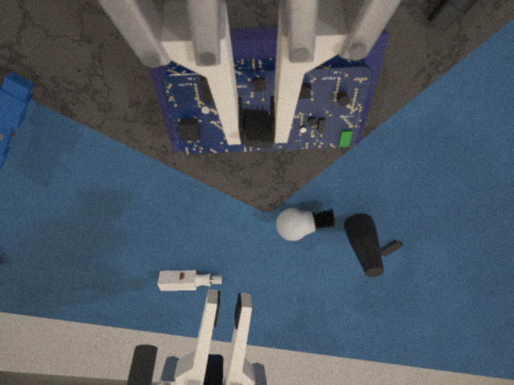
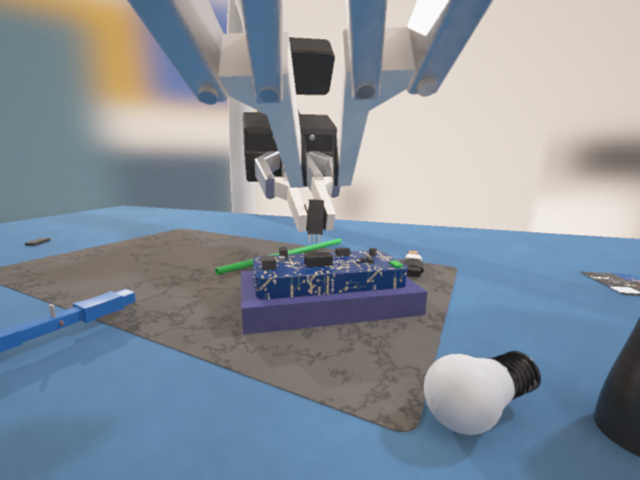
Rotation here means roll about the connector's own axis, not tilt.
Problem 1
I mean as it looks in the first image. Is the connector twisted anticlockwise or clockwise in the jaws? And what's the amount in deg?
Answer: clockwise, 10 deg
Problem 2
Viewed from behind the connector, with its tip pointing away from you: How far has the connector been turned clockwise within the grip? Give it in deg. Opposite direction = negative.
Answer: 10
